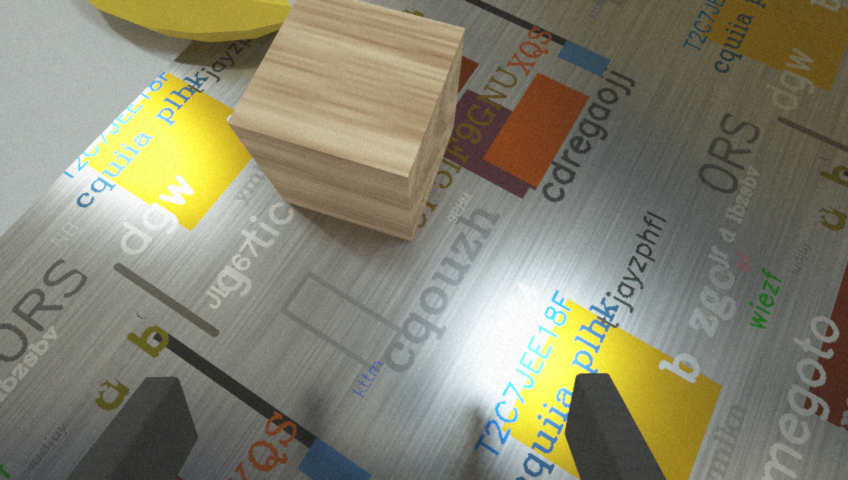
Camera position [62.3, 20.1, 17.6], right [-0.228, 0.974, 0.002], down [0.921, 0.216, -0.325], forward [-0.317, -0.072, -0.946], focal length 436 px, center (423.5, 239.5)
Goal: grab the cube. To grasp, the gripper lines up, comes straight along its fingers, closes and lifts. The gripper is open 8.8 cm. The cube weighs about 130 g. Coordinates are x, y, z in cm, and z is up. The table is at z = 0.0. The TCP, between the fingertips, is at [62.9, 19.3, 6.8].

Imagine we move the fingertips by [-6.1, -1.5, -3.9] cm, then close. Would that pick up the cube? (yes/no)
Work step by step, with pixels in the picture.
Open fingertips: [273, 218] and [515, 216]
Their height above the table: 2.9 cm
Way in: clear.
The fingers overlap it by 0.6 cm from their tips.
They meet a corner or a slope.
That's too steep for friction to hold.
Answer: no

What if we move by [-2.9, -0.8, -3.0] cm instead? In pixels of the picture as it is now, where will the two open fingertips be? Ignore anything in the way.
[249, 302] and [524, 300]

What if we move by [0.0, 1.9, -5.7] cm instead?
[321, 414] and [570, 412]

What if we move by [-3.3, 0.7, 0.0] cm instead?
[267, 277] and [611, 275]

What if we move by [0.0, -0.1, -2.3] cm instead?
[229, 404] and [540, 401]

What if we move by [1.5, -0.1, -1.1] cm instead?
[185, 467] and [544, 464]

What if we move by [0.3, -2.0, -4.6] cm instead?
[200, 397] and [464, 395]

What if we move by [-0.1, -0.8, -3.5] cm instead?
[223, 393] and [507, 391]
